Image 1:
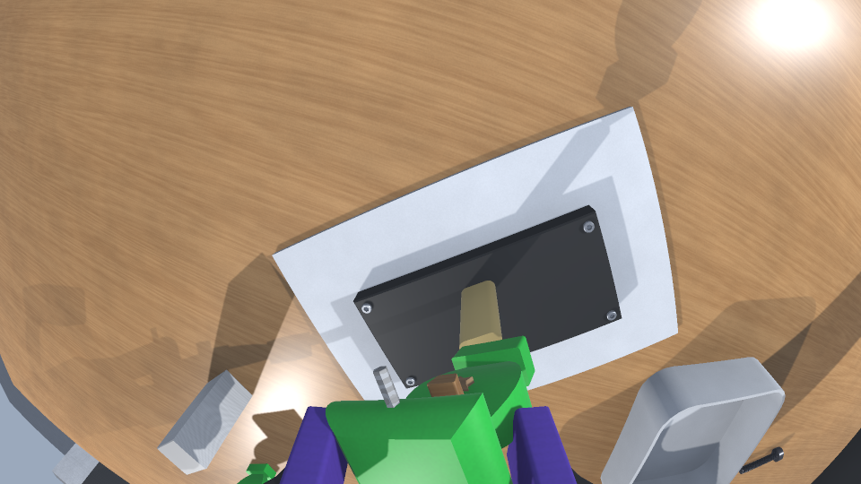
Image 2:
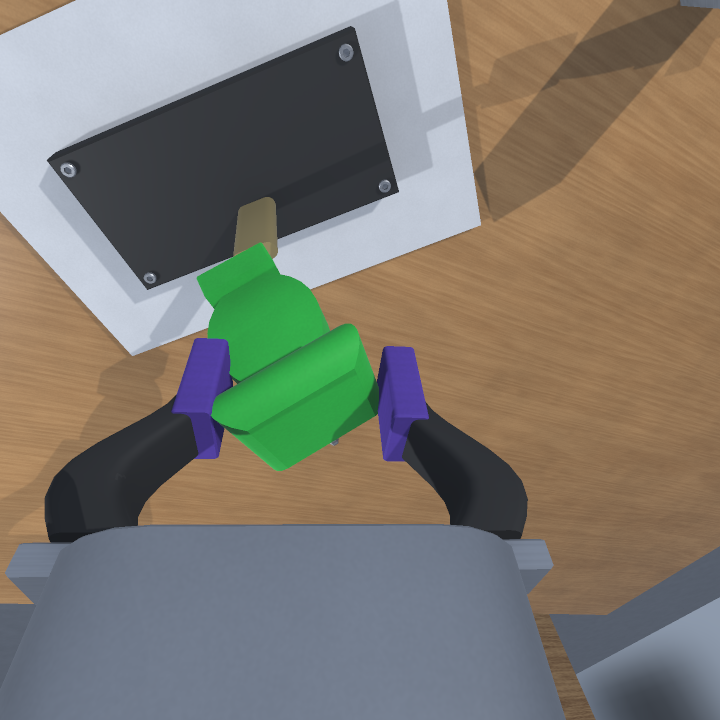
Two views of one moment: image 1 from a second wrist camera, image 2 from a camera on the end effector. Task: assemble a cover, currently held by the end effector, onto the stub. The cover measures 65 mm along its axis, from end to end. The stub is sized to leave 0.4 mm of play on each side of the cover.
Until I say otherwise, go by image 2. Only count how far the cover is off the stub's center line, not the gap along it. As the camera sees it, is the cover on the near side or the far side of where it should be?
the far side
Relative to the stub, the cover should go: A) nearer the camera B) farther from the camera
A
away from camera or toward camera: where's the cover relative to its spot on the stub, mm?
away from camera, 1.8 mm
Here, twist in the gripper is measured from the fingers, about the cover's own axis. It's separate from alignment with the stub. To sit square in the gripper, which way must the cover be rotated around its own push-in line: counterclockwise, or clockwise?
It must be rotated clockwise, by 21 degrees.
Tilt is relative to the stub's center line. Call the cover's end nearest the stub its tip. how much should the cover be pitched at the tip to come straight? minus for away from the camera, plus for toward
-7°
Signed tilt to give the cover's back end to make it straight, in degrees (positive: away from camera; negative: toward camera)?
-7°
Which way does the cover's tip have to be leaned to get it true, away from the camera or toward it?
Away
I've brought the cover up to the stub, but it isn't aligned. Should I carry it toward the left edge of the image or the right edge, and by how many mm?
The right edge, 5.5 mm
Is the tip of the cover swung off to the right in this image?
No.
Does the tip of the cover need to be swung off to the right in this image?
Yes.
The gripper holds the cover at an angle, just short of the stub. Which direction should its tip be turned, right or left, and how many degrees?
Right, 21 degrees
